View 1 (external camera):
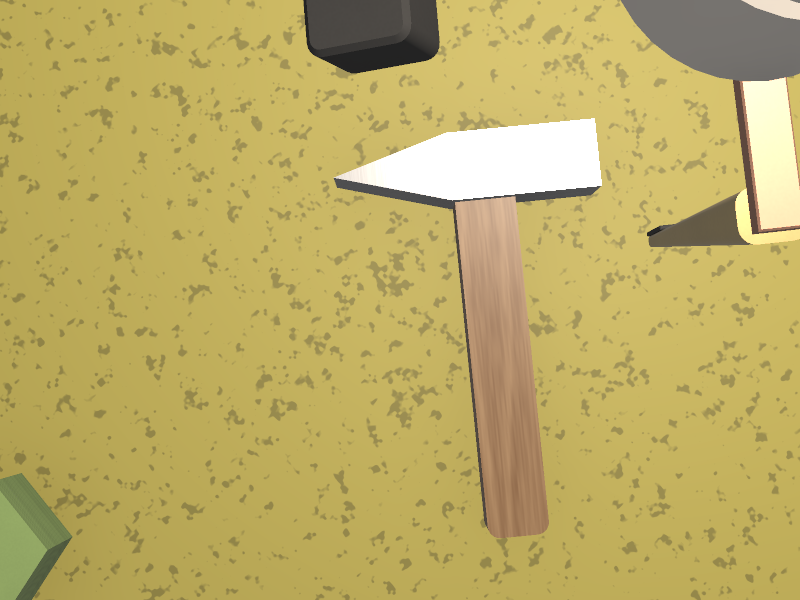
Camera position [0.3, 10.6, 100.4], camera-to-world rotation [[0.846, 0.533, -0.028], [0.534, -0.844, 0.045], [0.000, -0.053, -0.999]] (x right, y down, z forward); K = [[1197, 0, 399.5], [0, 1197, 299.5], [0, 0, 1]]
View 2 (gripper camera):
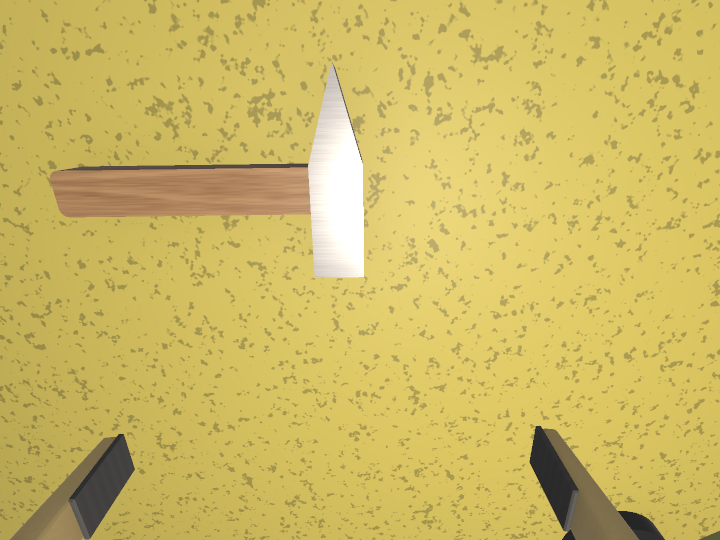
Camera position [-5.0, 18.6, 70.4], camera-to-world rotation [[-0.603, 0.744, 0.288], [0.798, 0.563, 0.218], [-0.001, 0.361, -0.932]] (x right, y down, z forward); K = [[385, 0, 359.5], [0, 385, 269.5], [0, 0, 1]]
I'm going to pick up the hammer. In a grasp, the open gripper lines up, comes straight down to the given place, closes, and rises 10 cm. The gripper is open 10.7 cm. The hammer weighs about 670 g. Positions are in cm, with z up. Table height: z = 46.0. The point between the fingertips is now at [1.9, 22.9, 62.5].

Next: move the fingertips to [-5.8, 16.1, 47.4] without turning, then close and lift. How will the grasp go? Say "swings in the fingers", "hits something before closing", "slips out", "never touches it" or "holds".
swings in the fingers
